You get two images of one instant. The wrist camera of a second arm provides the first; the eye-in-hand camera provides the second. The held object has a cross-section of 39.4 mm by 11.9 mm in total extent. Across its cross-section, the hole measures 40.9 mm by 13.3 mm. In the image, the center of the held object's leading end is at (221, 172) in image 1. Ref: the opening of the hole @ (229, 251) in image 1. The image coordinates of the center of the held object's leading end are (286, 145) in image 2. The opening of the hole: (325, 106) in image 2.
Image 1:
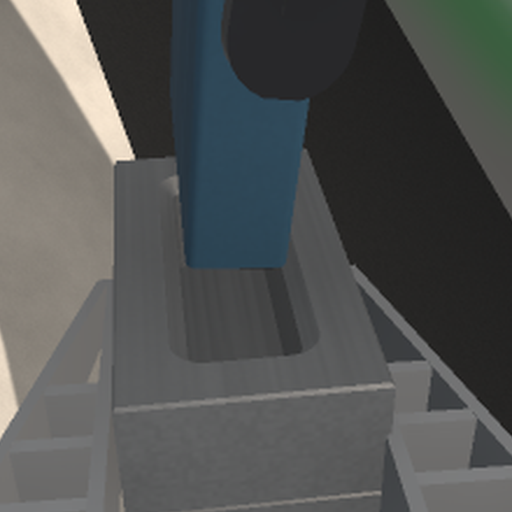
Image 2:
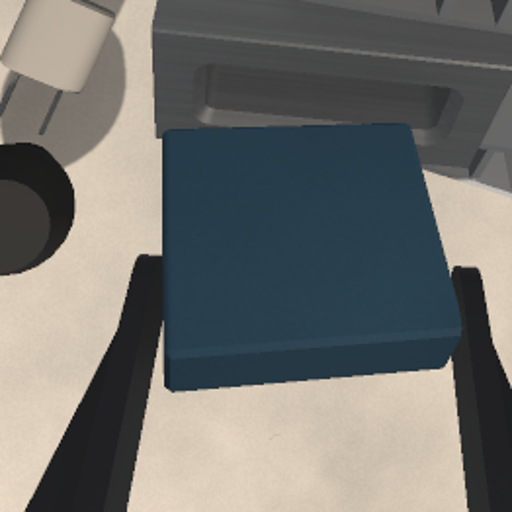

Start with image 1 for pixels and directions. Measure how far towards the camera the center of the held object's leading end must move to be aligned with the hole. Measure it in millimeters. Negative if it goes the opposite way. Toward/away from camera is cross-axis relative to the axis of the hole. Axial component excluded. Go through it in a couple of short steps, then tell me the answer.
Image 1: leading end at (221, 172), hole at (229, 251)
Image 2: leading end at (286, 145), hole at (325, 106)
Let g be the gap along the axis, d the offset away from image 1's camera, and s the offset to the right in image 1
s ≈ -0.6 mm
In image 1 it looks 10.4 mm out along the axis: 0.84 g + 0.54 d = 10.4
In image 2 it looks -6.2 mm across the axis (right is positive): -0.98 d + 0.19 s = -6.2
Solving: g = 8.4 mm, d = 6.2 mm
Answer: +6.2
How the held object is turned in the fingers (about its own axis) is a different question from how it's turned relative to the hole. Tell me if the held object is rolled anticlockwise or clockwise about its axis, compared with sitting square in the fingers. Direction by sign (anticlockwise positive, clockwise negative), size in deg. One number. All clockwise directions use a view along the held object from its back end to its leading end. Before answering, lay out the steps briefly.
Across its leading end, its midline runs from (182, 172) to (260, 172)
Square in the fingers, that would run from (183, 174) to (259, 170)
So it's rolled about 6° clockwise
Answer: -6
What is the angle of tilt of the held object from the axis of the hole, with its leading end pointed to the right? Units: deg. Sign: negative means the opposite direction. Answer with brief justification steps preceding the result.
Leading end at (221, 172)
10 mm back along its center line: (226, 107)
If it were straight, that would be at (218, 102)
The difference has a component of 7.4 px to the right
At about 7.98 px/mm, that's 7.4 / 7.98 = 0.9 mm
Its back end leans asin(0.9 / 10) = 5° that way, so its leading end points to the left
Answer: -5
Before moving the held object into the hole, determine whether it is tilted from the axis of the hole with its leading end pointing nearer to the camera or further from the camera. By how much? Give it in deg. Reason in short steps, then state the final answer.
Leading end at (221, 172)
10 mm back along its center line: (226, 107)
If it were straight, that would be at (218, 102)
The difference has a component of 4.8 px nearer to the camera
At about 3.24 px/mm, that's 4.8 / 3.24 = 1.5 mm
Its back end leans asin(1.5 / 10) = 9° that way, so its leading end points further from the camera
Answer: 9 deg further
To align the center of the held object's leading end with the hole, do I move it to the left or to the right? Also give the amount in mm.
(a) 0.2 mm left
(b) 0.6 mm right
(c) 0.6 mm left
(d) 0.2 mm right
b
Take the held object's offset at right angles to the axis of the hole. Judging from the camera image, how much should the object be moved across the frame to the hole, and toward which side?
0.6 mm toward the right
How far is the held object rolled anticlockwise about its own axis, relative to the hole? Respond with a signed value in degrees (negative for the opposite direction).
0
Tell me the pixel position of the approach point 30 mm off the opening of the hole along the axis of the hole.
(221, 29)
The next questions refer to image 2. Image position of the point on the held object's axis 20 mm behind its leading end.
(301, 255)
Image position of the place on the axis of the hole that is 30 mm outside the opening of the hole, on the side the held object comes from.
(320, 274)
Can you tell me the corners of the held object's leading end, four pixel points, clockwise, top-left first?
(167, 129), (405, 122), (393, 160), (167, 169)
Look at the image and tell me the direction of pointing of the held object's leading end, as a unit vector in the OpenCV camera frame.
[-0.14, -0.72, 0.68]
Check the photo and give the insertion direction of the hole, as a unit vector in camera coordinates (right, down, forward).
[0.02, -0.77, 0.64]
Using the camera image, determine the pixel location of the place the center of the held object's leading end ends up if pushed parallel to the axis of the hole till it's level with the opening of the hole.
(289, 103)
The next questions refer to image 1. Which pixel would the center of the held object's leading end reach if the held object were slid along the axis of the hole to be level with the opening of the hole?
(223, 227)
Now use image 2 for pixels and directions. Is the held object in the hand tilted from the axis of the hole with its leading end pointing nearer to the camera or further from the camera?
further
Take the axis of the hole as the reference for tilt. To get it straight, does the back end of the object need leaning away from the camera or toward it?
Away from the camera
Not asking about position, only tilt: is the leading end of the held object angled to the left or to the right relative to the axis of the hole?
left
